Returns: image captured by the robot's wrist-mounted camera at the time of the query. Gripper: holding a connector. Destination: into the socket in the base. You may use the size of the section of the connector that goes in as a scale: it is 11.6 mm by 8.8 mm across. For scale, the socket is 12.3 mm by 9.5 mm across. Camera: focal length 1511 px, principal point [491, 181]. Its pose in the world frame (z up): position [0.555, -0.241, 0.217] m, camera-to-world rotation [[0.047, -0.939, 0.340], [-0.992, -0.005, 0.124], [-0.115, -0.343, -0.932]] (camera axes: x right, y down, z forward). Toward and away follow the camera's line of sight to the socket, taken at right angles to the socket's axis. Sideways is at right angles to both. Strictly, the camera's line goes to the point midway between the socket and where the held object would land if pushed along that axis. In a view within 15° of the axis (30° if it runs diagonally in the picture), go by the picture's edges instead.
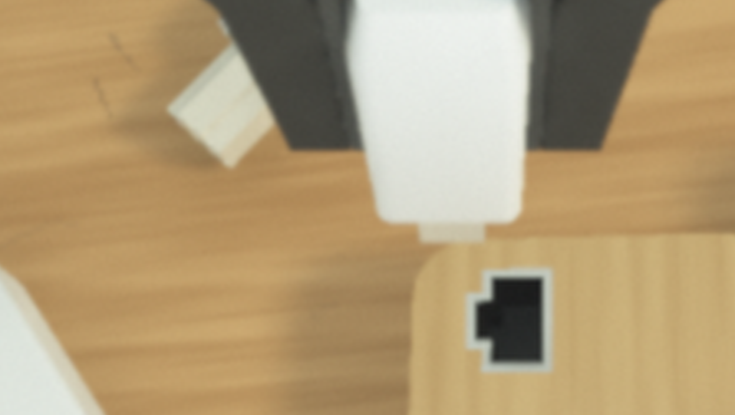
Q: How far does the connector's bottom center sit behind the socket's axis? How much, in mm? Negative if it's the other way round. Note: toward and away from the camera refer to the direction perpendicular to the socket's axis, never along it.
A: 0.5
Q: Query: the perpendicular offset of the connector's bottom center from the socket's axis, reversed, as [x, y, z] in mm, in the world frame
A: [0.1, -1.5, 0.0]
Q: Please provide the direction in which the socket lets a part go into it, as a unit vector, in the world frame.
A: [0.00, 0.00, -1.00]
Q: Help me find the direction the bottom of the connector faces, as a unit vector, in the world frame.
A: [-0.03, 0.11, -0.99]
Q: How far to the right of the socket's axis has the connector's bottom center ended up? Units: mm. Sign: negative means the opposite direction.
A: -1.4
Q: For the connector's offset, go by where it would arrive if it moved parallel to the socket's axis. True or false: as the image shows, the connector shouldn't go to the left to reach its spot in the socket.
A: True
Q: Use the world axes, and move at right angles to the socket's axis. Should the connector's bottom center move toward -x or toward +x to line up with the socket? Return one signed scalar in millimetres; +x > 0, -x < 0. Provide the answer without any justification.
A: 0.1
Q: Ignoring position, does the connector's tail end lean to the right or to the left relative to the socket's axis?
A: Right
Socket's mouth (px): [517, 320]
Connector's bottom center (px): [453, 190]
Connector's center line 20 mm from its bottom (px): [448, 111]
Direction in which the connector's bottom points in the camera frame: [0.00, 0.37, 0.93]
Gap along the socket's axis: 52.5 mm
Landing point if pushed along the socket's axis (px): [506, 320]
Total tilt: 7°
